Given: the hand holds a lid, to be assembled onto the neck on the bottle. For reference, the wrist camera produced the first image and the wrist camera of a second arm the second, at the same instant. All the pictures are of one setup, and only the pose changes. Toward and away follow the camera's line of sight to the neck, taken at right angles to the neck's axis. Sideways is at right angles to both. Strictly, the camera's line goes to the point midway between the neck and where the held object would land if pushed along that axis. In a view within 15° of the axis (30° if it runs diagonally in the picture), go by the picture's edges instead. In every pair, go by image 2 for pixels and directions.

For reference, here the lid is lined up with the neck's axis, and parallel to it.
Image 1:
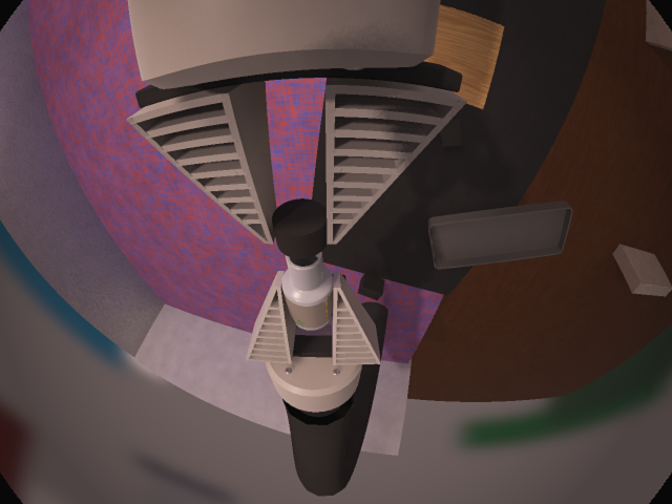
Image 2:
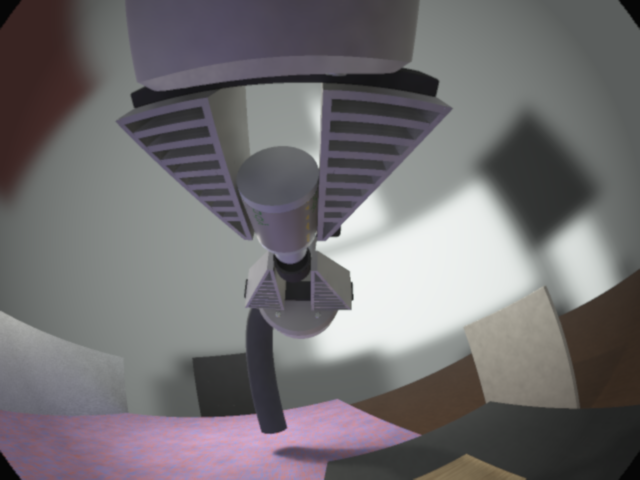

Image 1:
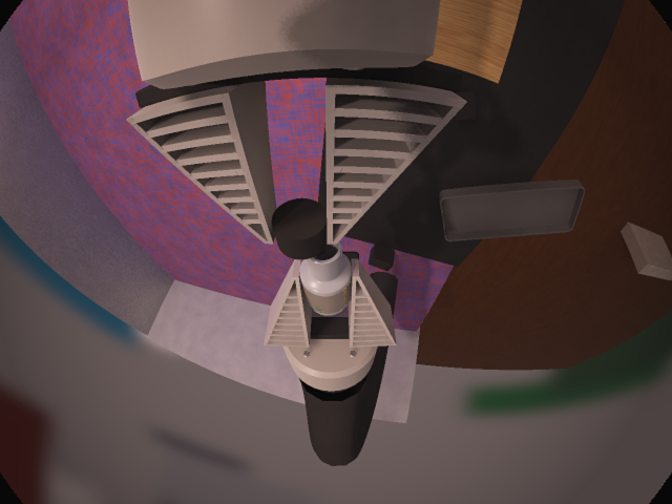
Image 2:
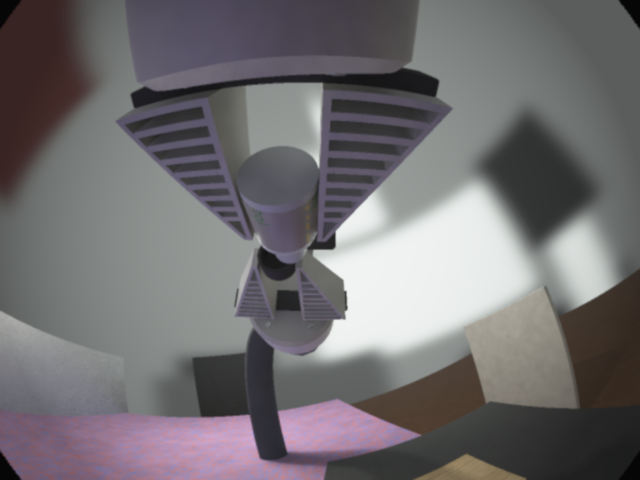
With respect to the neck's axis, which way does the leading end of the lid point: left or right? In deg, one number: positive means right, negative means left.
-1
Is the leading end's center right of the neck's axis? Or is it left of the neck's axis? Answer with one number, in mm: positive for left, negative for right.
8.6
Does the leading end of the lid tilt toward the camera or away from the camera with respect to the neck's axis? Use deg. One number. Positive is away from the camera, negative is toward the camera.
2
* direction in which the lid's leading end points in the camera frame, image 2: [0.01, -0.50, -0.86]

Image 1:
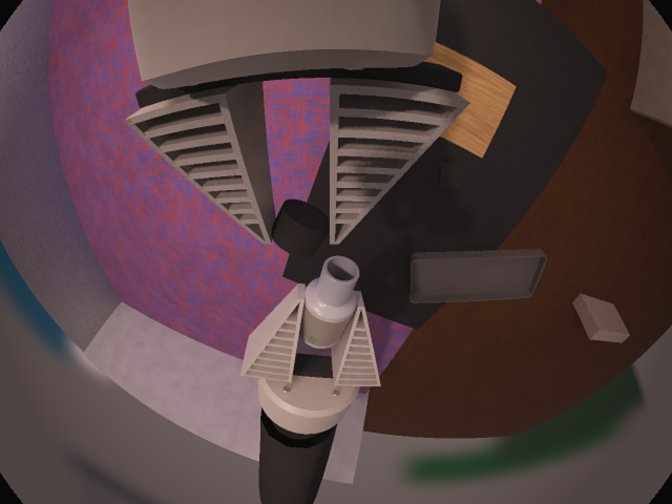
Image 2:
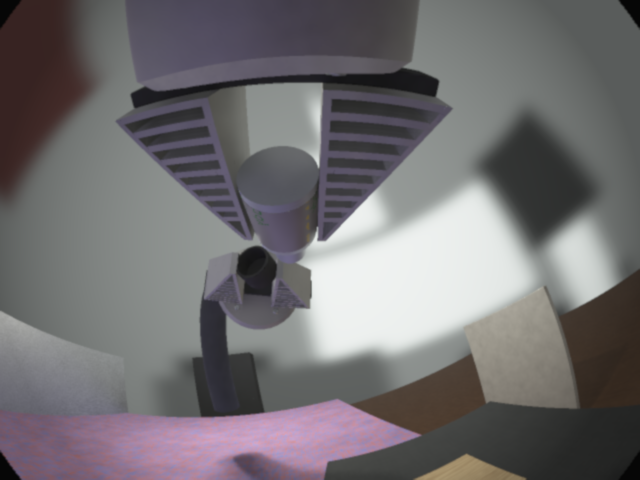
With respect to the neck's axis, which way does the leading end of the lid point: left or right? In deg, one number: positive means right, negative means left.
-11
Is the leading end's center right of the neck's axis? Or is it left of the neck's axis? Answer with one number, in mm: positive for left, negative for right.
23.6
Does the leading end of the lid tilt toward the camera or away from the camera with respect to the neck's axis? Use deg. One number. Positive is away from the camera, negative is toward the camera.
15
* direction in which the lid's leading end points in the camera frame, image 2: [-0.26, -0.58, -0.77]
